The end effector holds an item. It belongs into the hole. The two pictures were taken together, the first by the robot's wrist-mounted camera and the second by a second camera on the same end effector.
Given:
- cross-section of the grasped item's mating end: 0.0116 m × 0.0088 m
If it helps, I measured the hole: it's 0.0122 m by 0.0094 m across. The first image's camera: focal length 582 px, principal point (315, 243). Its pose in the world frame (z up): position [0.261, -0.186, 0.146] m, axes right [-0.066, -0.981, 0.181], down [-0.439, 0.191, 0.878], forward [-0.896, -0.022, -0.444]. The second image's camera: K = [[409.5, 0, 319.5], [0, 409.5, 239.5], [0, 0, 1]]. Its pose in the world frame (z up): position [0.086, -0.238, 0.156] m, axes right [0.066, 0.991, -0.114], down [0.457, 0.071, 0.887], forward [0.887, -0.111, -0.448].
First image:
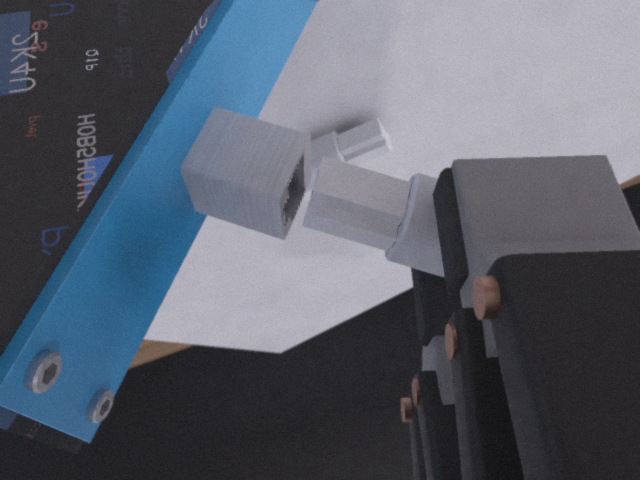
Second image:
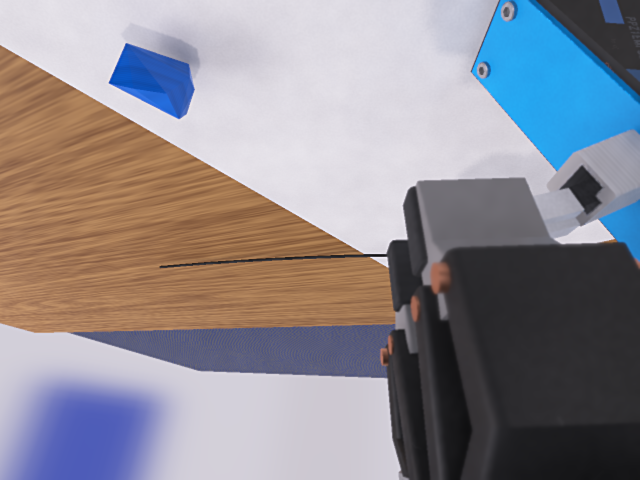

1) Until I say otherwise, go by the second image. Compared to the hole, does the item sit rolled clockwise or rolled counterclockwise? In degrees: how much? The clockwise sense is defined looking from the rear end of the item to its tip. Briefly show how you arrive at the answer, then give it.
Across its tip, its midline runs from (552, 198) to (571, 226)
Matched to the hole, that would run from (552, 198) to (571, 226)
So it's rolled about 0°
=> 0°
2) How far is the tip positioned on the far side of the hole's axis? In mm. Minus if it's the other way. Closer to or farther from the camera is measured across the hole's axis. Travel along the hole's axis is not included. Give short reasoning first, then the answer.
The second image: tip at (561, 211), hole at (577, 190)
The first image: tip at (312, 190), hole at (296, 189)
Let g be the gap along the axis, d the offset away from the second image's camera, and s the offset downward in the second image
s ≈ 3.3 mm
In the second image it looks 5.2 mm out along the axis: 0.74 g + 0.67 d - 0.01 s = 5.2
In the first image it looks 2.5 mm out along the axis: 0.98 g - 0.15 d - 0.15 s = 2.5
Solving: g = 3.6 mm, d = 3.8 mm
=> 3.8
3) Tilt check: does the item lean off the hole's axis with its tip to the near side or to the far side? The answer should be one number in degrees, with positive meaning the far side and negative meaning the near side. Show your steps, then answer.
If it were straight, the item would be seen about 50° from end-on
It's seen about 44° from end-on
Its rear end leans 50 - 44 = 6° to the near side, so its tip points to the far side
=> 6
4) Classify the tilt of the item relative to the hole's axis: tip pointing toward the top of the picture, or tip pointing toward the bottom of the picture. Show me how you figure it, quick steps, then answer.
Tip at (561, 211)
10 mm back along its center line: (530, 219)
If it were straight, that would be at (529, 226)
The difference has a component of 5.6 px toward the top of the picture
At about 4.1 px/mm, that's 5.6 / 4.1 = 1.4 mm
Its rear end leans asin(1.4 / 10) = 8° that way, so its tip points toward the bottom of the picture
=> down
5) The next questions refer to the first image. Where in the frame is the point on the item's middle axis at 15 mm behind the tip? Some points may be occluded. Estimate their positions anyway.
(399, 216)
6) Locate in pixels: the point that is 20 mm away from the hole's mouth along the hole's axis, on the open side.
(407, 223)
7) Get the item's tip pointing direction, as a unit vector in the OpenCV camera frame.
[-0.96, -0.28, -0.02]
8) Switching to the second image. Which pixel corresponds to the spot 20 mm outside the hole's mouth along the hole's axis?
(510, 219)
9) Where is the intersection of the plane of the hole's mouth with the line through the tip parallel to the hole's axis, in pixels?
(573, 206)
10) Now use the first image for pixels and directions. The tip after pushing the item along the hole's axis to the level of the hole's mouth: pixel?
(291, 184)
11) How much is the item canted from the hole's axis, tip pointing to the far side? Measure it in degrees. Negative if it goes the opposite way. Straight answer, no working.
-10
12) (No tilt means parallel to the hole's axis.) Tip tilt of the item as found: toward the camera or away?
As found, the tip is tilted 10° toward the camera.
